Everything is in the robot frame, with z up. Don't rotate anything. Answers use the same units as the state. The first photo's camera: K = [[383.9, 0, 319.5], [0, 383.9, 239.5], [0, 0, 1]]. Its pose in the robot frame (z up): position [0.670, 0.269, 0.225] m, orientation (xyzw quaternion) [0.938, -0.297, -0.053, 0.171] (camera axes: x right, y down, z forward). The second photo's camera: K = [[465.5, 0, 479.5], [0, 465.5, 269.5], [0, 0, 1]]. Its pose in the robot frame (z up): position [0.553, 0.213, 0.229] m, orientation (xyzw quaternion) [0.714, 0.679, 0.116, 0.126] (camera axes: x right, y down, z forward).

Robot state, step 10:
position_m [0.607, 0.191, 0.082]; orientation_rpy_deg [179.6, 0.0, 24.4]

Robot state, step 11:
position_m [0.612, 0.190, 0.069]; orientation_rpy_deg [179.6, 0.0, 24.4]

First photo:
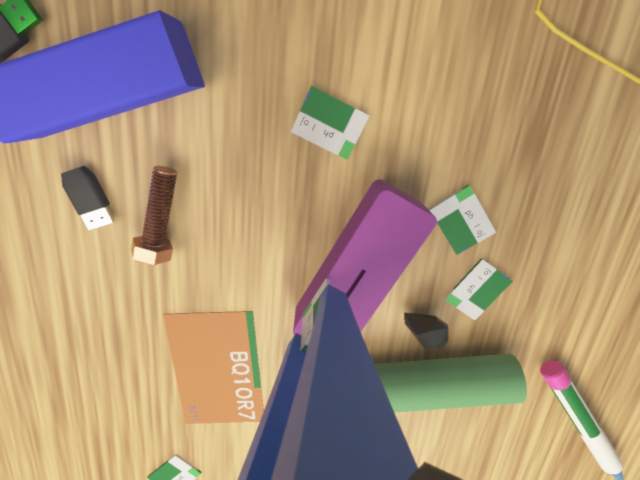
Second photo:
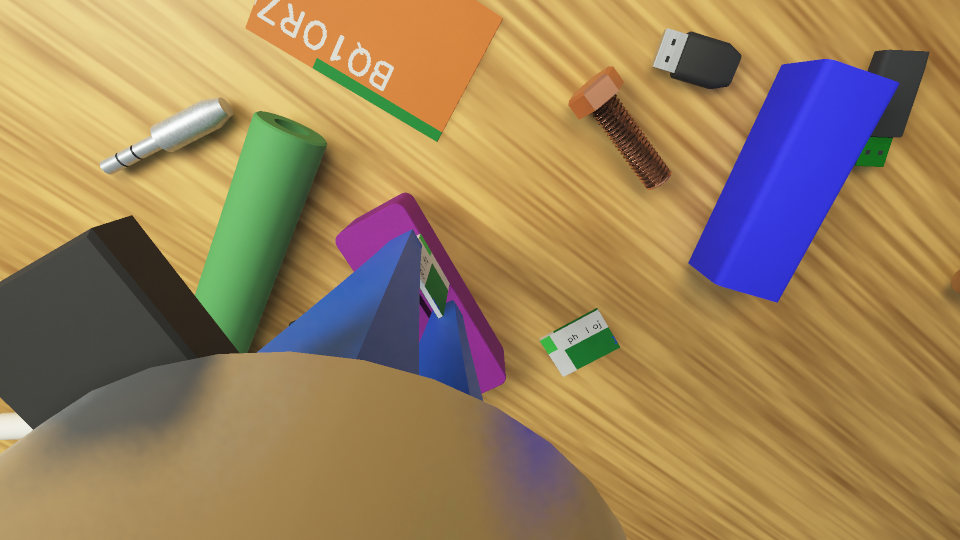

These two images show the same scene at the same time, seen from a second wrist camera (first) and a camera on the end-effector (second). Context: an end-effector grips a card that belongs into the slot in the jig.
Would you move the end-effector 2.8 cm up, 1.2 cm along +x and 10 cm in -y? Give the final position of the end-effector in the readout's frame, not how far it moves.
[0.624, 0.090, 0.097]
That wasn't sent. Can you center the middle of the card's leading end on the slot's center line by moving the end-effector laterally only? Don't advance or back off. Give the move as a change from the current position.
[0.018, -0.007, 0.000]
